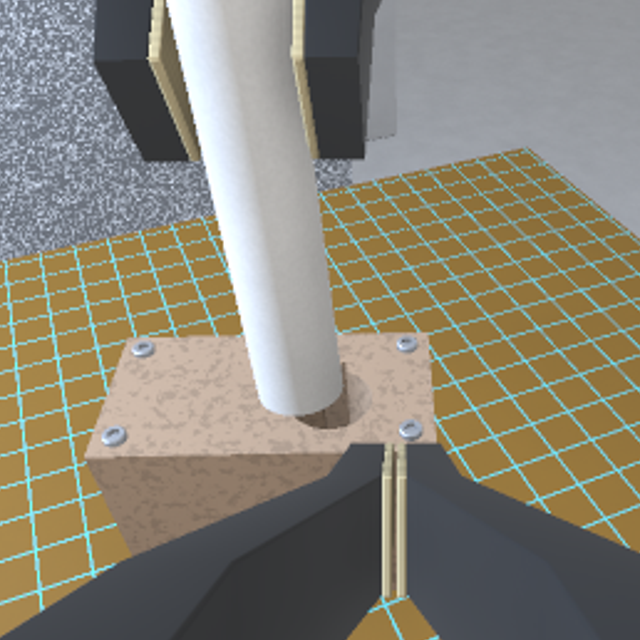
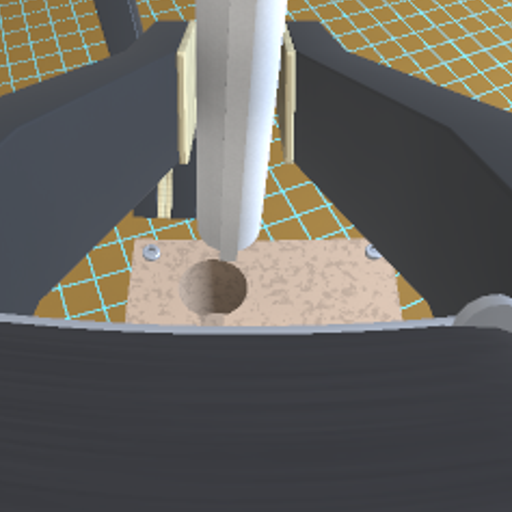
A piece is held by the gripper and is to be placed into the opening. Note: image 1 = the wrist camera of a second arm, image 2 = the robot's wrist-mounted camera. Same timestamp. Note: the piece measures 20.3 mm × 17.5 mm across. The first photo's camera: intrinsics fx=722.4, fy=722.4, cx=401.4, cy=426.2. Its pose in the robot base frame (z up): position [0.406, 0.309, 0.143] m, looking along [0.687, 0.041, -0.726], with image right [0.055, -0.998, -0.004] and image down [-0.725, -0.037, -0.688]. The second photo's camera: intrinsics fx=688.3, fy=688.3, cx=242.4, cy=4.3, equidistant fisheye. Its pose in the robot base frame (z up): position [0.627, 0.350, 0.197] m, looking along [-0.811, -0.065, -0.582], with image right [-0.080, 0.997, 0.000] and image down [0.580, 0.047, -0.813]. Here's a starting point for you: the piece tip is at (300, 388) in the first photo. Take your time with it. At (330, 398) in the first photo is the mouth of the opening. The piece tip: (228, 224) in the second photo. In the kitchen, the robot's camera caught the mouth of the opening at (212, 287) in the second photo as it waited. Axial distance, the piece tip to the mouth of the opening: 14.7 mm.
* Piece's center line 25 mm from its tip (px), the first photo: (281, 282)
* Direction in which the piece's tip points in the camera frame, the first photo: [0.05, 0.75, 0.66]
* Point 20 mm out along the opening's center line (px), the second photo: (210, 249)
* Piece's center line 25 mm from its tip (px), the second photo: (231, 173)
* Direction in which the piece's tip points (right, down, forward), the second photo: [-0.04, 0.76, 0.65]
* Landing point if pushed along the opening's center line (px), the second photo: (229, 253)
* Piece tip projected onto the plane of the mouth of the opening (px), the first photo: (307, 436)
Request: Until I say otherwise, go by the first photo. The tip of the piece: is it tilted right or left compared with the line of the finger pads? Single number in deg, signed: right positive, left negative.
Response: 2.5
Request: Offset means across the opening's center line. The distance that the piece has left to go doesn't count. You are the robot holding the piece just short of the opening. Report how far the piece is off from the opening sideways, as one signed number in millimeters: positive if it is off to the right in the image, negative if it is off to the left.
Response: -6.2 mm
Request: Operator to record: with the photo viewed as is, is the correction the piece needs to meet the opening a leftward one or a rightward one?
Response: Rightward
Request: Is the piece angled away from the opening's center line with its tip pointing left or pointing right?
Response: Right
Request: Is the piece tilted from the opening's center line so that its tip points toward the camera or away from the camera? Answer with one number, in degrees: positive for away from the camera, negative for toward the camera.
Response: -5.4
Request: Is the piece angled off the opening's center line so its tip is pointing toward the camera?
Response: Yes
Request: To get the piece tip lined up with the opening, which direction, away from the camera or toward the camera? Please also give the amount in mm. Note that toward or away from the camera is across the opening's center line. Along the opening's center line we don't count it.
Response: Away, 11.1 mm
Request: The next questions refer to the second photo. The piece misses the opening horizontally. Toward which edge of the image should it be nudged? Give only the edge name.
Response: left
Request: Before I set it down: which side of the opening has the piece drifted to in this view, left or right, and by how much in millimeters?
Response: Right, 5.2 millimeters
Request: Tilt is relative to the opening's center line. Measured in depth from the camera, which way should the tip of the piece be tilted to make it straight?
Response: Toward the camera
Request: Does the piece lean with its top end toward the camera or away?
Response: toward
